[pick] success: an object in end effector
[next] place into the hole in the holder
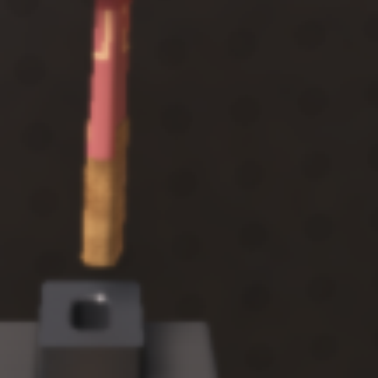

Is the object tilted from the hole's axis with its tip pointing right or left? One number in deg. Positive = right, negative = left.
-2
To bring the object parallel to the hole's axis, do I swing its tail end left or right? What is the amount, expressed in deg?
left, 2°
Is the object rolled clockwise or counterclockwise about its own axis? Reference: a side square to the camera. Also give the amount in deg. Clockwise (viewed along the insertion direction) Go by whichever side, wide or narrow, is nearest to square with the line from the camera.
Can't tell exactly from this view: somewhere between 30° clockwise and 2° clockwise. I'd look again from closer, or from another side.
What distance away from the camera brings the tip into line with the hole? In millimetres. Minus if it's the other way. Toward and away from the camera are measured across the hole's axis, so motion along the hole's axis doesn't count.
-4.2
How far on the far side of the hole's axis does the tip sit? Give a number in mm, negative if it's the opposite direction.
4.2
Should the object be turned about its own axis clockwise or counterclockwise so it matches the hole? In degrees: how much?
Can't tell exactly from this view: somewhere between 9° clockwise and 19° counterclockwise. A closer look or another angle would help.
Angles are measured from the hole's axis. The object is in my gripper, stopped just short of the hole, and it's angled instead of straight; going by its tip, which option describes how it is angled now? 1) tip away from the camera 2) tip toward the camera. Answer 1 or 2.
2
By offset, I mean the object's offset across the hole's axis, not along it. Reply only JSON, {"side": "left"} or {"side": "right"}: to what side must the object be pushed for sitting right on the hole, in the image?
{"side": "left"}
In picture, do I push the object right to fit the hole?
No
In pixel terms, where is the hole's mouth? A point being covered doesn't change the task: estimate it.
[90, 313]
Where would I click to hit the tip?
[102, 255]
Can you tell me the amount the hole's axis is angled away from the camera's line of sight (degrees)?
60°
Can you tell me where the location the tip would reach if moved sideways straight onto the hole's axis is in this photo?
[90, 275]
